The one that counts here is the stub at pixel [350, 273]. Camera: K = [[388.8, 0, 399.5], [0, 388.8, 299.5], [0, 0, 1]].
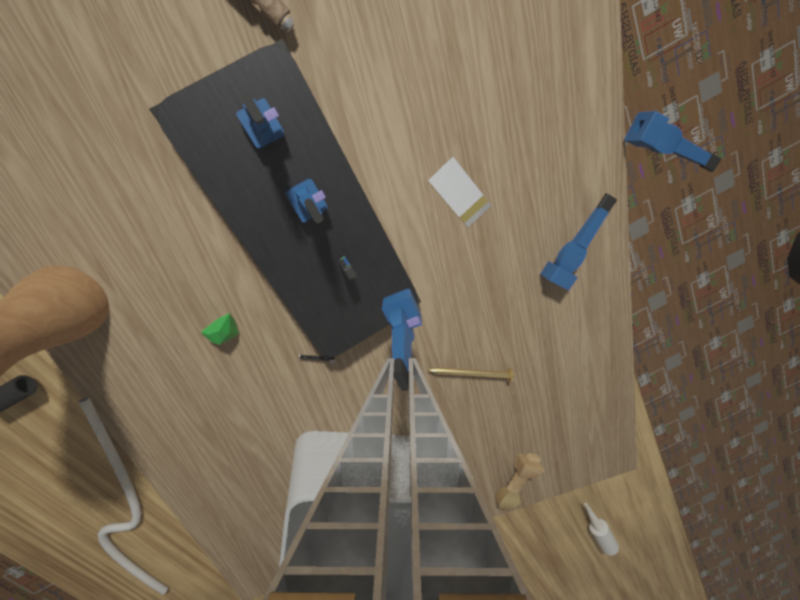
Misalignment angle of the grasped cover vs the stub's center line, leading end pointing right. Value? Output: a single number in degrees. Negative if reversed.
16
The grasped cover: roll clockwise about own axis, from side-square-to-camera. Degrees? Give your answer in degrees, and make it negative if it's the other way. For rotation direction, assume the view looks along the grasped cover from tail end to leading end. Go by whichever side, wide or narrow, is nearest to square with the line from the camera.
-24
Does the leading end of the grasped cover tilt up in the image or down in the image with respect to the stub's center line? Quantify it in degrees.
6 deg up
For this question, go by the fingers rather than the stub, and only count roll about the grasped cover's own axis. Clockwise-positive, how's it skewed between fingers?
-23°
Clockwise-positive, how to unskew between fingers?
+23°
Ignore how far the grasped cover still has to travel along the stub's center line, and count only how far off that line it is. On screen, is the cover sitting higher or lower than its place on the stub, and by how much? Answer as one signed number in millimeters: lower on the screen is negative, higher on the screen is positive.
-18.4 mm
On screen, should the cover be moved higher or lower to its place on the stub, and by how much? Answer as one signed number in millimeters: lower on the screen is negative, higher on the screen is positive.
+18.4 mm
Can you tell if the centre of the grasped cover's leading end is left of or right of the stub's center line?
right
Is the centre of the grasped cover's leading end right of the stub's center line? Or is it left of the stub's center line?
right
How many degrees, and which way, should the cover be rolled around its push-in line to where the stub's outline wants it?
3° counterclockwise.
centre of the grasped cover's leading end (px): (402, 306)
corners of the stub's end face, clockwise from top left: (343, 270), (351, 266), (357, 276), (349, 280)
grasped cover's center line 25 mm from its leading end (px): (402, 328)
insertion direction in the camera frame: [-0.27, -0.31, 0.91]
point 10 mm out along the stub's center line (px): (353, 277)
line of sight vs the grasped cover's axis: 26 deg
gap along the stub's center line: 13.2 mm
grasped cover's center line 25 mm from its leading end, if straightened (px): (415, 322)
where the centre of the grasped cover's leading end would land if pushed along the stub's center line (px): (396, 299)
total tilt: 18 deg
